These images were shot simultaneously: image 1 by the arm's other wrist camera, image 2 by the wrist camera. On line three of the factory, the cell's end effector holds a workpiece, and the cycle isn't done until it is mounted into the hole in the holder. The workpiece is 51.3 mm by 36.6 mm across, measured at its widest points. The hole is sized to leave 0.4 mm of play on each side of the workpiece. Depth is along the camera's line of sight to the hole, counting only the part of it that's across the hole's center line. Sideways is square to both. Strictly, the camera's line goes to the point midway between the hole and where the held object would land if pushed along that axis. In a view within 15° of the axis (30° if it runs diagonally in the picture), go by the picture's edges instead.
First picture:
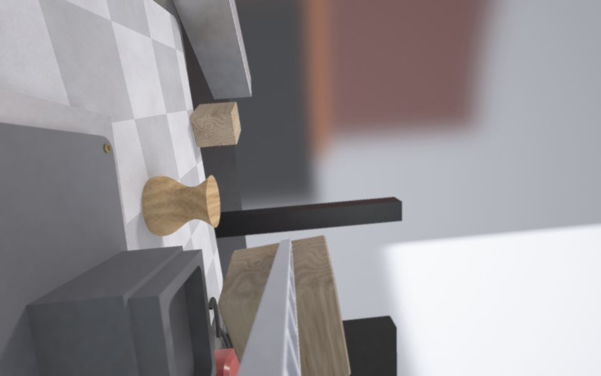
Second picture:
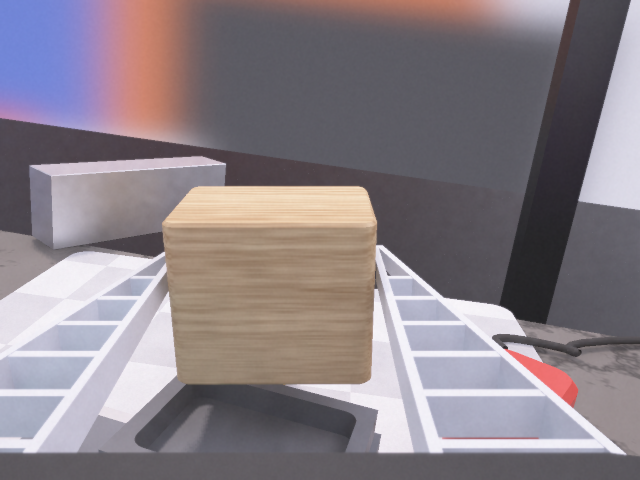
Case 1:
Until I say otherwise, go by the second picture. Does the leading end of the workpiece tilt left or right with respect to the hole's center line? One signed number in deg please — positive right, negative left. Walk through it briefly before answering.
Leading end at (278, 349)
30 mm back along its center line: (275, 252)
If it were straight, that would be at (288, 252)
The difference has a component of 12.7 px left
At about 3.67 px/mm, that's 12.7 / 3.67 = 3.5 mm
Its tail end leans asin(3.5 / 30) = 7° that way, so its leading end points right
Final answer: 7
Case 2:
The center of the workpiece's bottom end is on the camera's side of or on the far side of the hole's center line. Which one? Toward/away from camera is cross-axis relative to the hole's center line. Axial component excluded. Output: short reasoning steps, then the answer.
The second picture: leading end at (278, 349), hole at (252, 427)
The first picture: leading end at (241, 317), hole at (194, 342)
Let g be the gap along the axis, d the offset away from the second picture's camera, and s the offset to the right in the second picture
s ≈ 5.2 mm
In the second picture it looks 21.9 mm out along the axis: 0.8 g + 0.6 d - 0.01 s = 21.9
In the first picture it looks -8.1 mm across the axis (down is positive): -0.76 d + 0.64 s = -8.1
Solving: g = 16.2 mm, d = 15.0 mm
Final answer: Far side
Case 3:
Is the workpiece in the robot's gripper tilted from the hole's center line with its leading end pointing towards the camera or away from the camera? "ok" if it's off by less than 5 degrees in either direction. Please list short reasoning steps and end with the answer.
If it were straight, the workpiece would be seen about 61° from end-on
It's seen about 59° from end-on
Its tail end leans 61 - 59 = 2° towards the camera, so its leading end points away from the camera
Final answer: ok
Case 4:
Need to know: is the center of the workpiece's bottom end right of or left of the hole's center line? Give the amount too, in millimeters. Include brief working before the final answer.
Leading end at (278, 349), hole at (252, 427)
Gap along the axis ≈ 16.3 mm
Pushed straight in, it lands at (273, 397)
Its miss has a component of 18.2 px right
Scale that way ≈ 3.51 px/mm
Offset = 18.2 / 3.51 = 5.2 mm
Final answer: Right, 5.2 mm
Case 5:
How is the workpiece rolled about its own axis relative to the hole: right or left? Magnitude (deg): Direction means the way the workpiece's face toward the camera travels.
Right, 16 degrees
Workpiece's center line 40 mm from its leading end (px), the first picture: (328, 302)
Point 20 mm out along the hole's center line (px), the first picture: (244, 337)
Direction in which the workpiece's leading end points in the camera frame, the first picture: [-0.98, 0.18, 0.03]
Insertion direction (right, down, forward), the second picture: [-0.11, 0.95, 0.30]
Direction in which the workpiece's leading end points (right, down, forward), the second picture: [0.00, 0.94, 0.34]
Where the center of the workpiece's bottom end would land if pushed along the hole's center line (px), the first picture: (205, 321)
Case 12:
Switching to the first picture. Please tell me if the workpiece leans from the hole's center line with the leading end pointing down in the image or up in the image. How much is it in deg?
Down, 3 degrees
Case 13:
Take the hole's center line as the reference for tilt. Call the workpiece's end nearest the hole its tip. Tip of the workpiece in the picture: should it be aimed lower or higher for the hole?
higher
